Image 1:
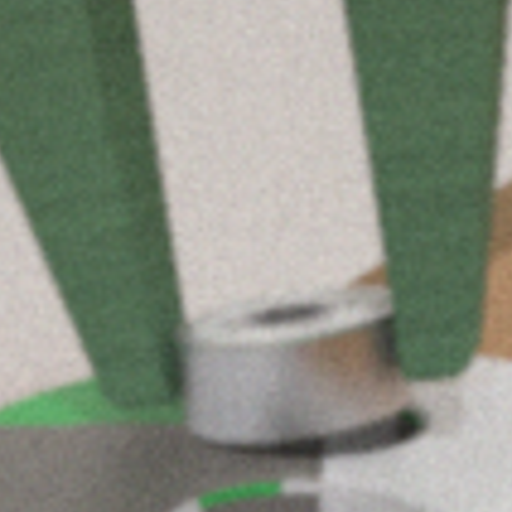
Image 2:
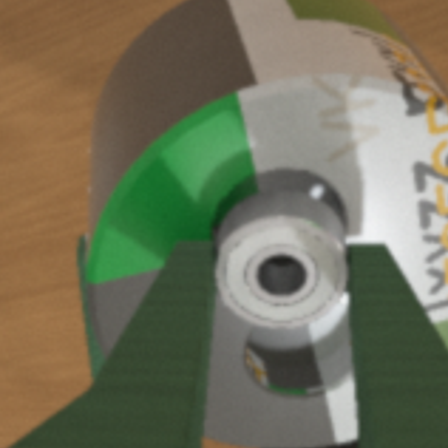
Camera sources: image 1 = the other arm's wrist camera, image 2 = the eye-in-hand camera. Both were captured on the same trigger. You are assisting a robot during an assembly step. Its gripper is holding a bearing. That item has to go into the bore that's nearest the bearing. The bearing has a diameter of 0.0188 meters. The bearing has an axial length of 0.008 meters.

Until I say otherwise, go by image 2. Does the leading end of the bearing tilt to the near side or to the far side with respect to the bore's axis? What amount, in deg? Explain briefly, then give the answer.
If it were straight, the bearing would be seen about 34° from end-on
It's seen about 32° from end-on
Its tail end leans 34 - 32 = 2° to the near side, so its leading end points to the far side
Final answer: 2 degrees to the far side
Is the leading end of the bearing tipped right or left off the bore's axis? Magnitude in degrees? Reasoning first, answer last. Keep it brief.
Leading end at (281, 246)
10 mm back along its center line: (281, 285)
If it were straight, that would be at (293, 284)
The difference has a component of 11.5 px left
At about 7.34 px/mm, that's 11.5 / 7.34 = 1.6 mm
Its tail end leans asin(1.6 / 10) = 9° that way, so its leading end points right
Final answer: 9 degrees right
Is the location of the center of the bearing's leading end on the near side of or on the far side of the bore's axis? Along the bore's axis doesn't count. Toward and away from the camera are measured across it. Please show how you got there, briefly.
Image 2: leading end at (281, 246), bore at (279, 229)
Image 1: leading end at (303, 404), bore at (306, 417)
Let g be the gap along the axis, d the offset away from image 2's camera, and s the offset to the right in image 2
s ≈ -0.4 mm
In image 2 it looks 2.4 mm out along the axis: 0.54 g + 0.84 d = 2.4
In image 1 it looks 1.0 mm out along the axis: 0.95 g - 0.31 d + 0.01 s = 1.0
Solving: g = 1.6 mm, d = 1.8 mm
Final answer: far side
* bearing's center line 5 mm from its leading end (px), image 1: (293, 345)
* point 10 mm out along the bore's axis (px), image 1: (307, 300)
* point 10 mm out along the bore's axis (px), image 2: (291, 267)
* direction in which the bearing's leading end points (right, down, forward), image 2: [-0.01, -0.52, 0.85]
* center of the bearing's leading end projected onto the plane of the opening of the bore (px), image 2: (280, 240)
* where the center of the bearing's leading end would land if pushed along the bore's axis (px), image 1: (302, 424)
